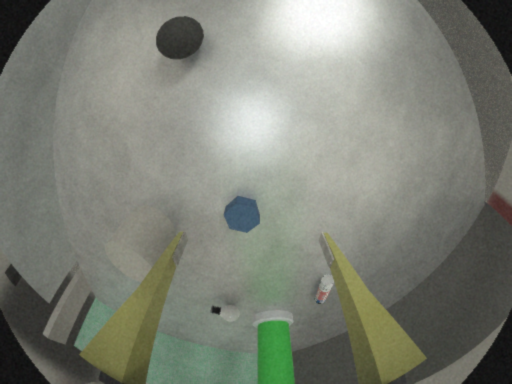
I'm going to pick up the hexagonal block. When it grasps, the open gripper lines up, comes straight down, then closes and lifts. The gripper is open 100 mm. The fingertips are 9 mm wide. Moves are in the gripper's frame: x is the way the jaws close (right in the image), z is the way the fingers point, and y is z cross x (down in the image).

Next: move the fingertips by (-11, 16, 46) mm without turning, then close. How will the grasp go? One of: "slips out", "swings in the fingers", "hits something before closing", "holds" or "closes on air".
holds

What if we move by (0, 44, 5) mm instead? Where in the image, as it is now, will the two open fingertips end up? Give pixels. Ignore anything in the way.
(200, 265) and (307, 266)

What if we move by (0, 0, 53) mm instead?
(203, 199) and (304, 199)

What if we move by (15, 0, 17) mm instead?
(210, 222) and (330, 222)

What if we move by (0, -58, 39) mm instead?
(190, 145) and (317, 146)

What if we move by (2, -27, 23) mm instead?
(192, 190) and (320, 190)

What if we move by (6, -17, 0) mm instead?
(189, 217) and (332, 217)

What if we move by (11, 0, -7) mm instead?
(197, 242) and (334, 241)

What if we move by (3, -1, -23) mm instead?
(180, 257) and (332, 258)
